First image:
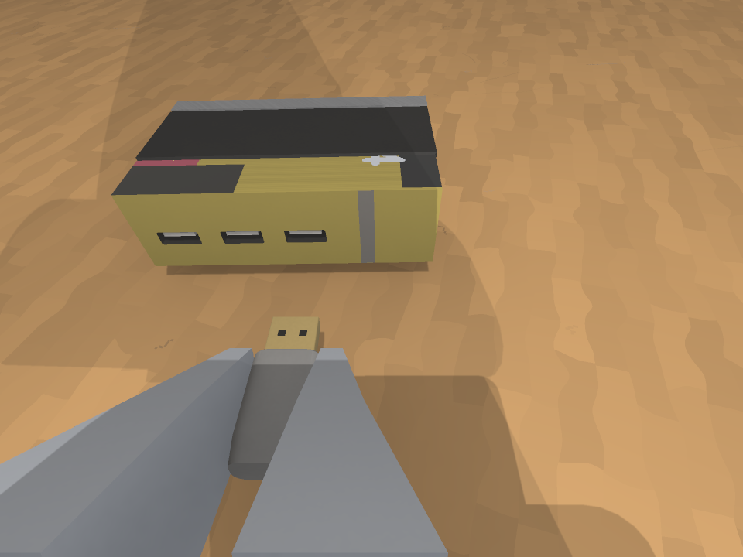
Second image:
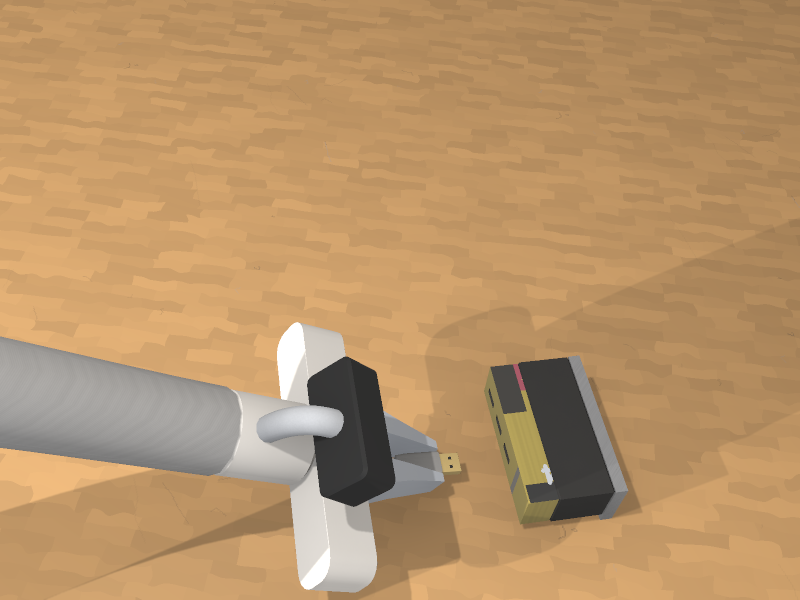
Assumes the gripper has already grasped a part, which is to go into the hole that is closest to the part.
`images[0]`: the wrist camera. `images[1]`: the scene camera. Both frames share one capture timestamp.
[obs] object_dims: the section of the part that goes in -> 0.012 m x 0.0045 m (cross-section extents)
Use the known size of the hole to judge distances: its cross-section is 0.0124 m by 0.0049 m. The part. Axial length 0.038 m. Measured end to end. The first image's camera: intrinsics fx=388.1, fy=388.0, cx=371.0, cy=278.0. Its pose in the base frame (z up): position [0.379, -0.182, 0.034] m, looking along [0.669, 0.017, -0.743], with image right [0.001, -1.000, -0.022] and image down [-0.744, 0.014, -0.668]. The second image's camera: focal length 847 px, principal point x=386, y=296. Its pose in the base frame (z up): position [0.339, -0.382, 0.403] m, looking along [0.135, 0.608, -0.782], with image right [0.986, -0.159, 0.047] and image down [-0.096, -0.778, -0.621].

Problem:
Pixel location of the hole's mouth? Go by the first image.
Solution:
x=305, y=236
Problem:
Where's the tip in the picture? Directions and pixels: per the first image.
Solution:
x=296, y=321
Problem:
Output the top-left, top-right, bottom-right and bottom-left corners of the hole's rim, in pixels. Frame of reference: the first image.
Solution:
x=283, y=230, x=325, y=229, x=327, y=242, x=286, y=242
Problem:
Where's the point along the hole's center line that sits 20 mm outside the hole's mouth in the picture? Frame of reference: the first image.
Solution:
x=297, y=286
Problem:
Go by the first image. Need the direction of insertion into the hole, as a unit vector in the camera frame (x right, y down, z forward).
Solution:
[0.00, -0.74, 0.67]
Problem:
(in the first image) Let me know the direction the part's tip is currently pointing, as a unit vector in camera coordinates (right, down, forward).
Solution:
[0.00, -0.67, 0.75]
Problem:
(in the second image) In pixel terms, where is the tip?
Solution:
x=458, y=463
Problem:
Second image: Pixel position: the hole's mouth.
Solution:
x=506, y=453
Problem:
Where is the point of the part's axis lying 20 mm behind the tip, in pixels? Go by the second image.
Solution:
x=426, y=465
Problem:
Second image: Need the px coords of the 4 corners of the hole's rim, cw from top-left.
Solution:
x=504, y=442, x=509, y=460, x=508, y=464, x=503, y=446
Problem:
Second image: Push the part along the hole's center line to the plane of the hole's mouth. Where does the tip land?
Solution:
x=505, y=457
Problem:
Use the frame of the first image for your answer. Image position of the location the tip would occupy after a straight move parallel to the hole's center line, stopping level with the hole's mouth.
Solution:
x=308, y=246
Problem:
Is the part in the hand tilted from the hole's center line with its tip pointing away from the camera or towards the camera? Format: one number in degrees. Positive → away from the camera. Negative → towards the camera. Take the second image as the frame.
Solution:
+6
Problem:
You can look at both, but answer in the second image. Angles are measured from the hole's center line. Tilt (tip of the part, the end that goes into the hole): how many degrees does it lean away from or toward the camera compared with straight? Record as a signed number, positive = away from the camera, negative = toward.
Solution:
6°
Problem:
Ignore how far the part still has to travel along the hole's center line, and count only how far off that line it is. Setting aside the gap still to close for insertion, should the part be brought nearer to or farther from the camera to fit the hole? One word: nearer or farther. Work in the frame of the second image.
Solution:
nearer
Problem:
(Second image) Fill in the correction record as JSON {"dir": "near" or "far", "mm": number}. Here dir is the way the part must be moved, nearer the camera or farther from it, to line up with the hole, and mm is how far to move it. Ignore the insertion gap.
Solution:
{"dir": "near", "mm": 3.8}
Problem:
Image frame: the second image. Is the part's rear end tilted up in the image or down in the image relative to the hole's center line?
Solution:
Up
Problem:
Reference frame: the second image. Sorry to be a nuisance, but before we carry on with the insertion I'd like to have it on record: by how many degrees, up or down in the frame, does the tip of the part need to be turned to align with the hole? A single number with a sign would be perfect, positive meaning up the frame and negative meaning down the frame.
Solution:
+3°
